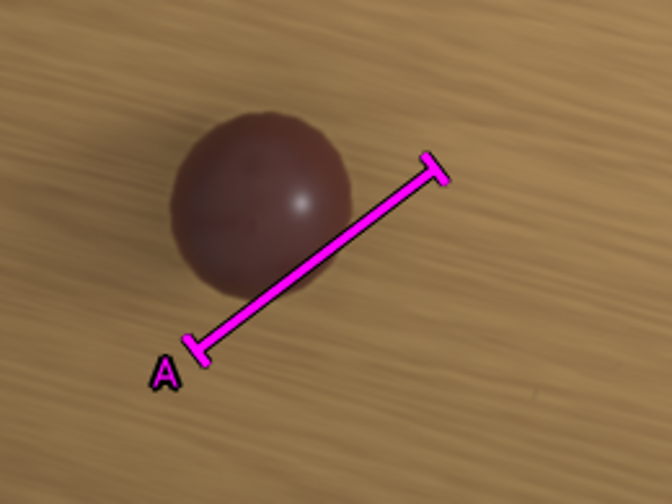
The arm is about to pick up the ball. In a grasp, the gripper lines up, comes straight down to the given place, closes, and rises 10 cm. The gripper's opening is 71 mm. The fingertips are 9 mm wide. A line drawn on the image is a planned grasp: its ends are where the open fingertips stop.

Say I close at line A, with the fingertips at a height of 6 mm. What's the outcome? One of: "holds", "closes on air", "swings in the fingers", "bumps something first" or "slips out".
slips out
